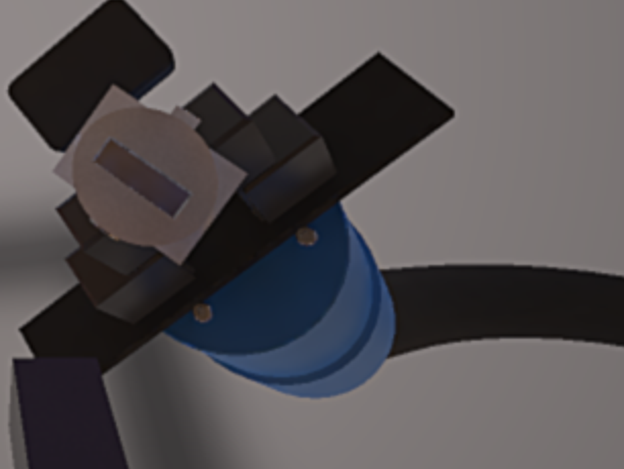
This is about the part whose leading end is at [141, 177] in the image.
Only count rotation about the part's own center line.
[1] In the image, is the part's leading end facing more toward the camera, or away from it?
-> toward
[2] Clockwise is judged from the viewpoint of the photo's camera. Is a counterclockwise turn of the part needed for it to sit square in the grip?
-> no
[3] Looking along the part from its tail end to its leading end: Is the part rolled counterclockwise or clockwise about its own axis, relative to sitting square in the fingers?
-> clockwise
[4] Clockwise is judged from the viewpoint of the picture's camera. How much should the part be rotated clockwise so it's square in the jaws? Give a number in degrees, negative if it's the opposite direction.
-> 15
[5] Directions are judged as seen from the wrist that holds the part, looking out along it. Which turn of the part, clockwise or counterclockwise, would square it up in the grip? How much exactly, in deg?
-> counterclockwise, 15 degrees
